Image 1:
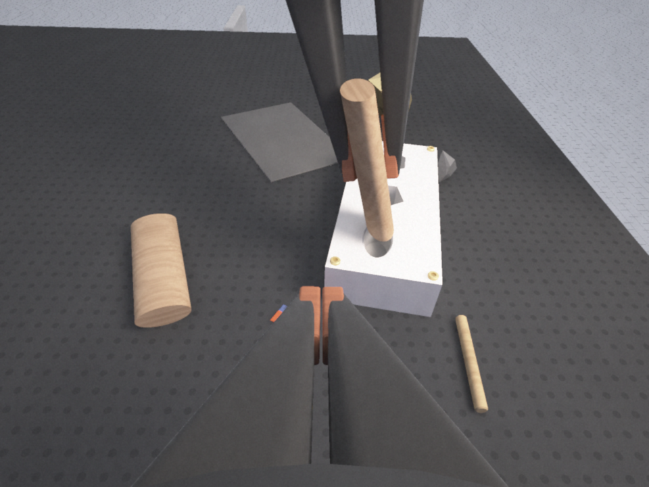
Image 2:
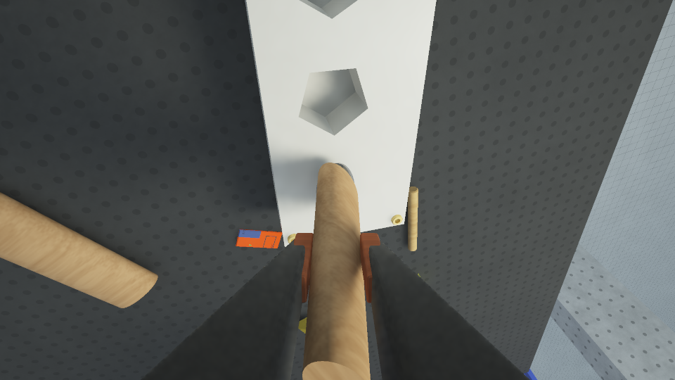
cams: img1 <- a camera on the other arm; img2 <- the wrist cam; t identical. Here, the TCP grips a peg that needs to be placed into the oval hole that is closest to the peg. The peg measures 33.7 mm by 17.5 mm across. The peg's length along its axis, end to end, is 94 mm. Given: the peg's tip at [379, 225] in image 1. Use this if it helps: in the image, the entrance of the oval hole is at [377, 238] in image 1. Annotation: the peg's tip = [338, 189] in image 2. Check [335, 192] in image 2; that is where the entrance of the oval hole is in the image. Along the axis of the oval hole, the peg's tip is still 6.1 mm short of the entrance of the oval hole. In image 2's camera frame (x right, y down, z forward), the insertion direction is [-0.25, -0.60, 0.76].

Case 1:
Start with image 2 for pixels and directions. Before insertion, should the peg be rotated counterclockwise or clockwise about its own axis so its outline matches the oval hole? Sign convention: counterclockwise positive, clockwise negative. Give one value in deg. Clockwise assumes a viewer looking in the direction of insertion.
-19.4

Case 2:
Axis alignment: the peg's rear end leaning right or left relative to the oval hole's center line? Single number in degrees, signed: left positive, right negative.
13.7

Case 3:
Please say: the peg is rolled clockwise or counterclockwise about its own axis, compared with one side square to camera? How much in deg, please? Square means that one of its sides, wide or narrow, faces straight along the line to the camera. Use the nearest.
counterclockwise, 20.1 degrees

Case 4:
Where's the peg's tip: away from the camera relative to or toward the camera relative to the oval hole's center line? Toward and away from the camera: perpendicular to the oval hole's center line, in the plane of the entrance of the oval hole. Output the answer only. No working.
toward

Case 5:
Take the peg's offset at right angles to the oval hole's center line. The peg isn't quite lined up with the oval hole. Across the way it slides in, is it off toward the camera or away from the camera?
toward

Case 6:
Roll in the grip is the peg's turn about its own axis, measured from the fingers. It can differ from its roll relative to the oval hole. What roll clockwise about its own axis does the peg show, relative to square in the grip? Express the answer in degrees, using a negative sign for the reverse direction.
-20.4
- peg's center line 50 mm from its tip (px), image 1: [369, 161]
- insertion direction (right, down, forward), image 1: [-0.03, 0.72, 0.69]
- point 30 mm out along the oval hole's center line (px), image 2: [351, 231]
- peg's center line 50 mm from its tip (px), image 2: [338, 268]
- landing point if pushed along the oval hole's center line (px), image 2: [335, 182]
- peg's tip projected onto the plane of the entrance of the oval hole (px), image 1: [378, 232]

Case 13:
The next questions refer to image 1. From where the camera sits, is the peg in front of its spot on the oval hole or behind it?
behind

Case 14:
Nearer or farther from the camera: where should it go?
nearer

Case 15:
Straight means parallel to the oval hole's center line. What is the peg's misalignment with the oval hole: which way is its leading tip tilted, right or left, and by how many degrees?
Right, 14.3 degrees
